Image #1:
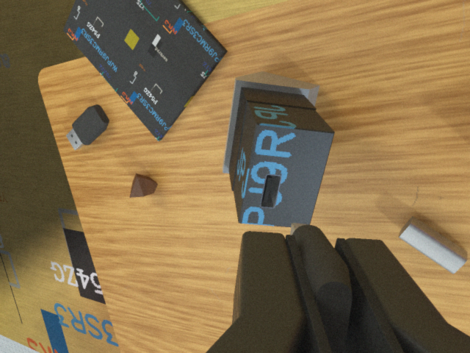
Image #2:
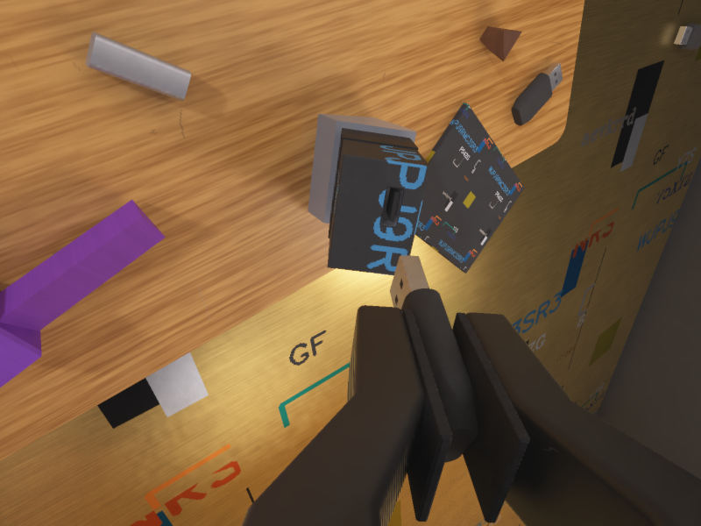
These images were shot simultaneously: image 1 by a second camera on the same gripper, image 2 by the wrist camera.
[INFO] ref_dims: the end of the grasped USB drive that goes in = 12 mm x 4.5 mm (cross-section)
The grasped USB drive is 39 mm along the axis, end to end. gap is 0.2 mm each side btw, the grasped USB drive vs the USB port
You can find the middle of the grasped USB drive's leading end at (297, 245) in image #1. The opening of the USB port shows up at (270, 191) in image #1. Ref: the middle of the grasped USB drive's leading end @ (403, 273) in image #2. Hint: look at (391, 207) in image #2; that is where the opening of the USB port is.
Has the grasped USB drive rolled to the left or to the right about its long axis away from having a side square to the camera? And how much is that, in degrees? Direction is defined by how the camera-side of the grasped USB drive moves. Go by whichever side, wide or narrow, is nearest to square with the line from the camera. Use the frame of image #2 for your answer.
23.1° right
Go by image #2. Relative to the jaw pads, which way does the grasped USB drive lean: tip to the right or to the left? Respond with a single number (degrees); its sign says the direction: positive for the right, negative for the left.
-5.6
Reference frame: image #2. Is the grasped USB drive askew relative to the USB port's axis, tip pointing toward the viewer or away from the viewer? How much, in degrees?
19.1° toward
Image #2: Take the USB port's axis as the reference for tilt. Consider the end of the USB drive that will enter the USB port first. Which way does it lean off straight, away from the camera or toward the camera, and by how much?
Toward the camera, 19.1°
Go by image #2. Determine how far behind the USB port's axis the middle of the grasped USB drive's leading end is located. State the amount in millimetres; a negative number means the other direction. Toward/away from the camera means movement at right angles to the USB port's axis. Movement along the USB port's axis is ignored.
3.1
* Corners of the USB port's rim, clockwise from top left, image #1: (266, 174), (280, 176), (274, 207), (260, 206)
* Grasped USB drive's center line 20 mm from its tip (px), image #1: (310, 275)
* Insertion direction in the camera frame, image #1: [-0.08, -0.44, 0.89]
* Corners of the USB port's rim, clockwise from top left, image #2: (387, 187), (403, 189), (395, 227), (380, 225)
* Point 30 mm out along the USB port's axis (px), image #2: (405, 248)
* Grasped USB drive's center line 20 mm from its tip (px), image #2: (424, 347)
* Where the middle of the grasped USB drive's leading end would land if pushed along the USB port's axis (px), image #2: (388, 218)
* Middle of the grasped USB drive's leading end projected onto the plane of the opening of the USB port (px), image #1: (273, 182)
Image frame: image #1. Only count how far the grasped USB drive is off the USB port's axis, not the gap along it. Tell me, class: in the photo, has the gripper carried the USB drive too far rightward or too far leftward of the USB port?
It has carried it too far rightward.
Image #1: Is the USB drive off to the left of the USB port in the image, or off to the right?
It's off to the right.
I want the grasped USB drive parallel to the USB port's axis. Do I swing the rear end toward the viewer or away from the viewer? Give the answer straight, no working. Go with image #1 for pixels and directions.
Away
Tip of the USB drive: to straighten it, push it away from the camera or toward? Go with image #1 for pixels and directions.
Toward
